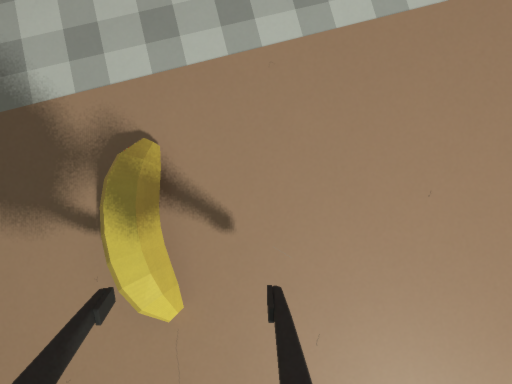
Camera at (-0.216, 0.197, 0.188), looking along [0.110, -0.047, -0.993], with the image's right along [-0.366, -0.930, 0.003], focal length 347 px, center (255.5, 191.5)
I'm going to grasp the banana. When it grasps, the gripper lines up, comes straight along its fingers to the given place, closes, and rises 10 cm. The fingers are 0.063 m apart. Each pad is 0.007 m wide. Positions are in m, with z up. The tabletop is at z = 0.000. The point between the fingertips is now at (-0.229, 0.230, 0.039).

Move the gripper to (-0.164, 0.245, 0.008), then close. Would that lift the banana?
Yes

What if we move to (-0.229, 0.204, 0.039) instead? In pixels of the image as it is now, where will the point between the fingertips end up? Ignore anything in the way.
(249, 269)
